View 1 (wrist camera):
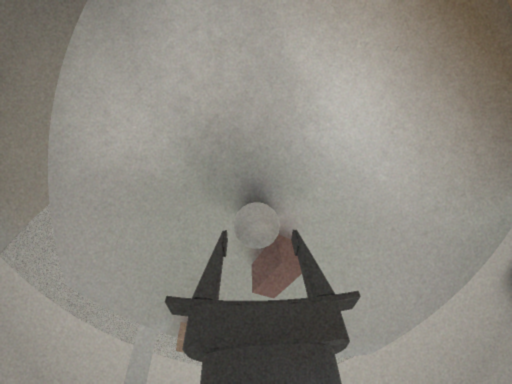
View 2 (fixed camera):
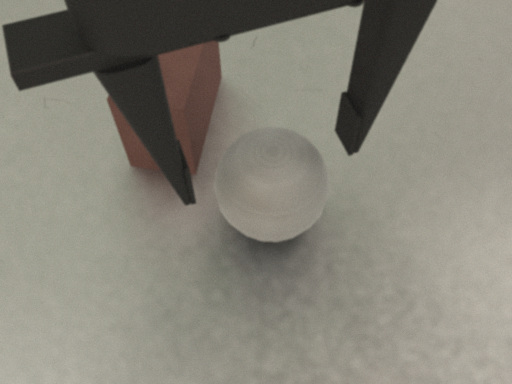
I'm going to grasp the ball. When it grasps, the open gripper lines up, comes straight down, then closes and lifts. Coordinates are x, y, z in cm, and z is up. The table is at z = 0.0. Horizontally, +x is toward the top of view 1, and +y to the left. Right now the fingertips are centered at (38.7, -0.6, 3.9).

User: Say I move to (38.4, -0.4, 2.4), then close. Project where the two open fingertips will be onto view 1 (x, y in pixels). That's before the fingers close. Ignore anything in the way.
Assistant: (226, 227) and (286, 227)

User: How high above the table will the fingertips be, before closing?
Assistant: 2.4 cm

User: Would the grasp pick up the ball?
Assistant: Yes

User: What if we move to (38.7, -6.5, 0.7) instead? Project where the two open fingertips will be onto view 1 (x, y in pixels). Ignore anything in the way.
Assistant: (286, 214) and (338, 212)

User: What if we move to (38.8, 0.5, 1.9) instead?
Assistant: (218, 220) and (277, 220)
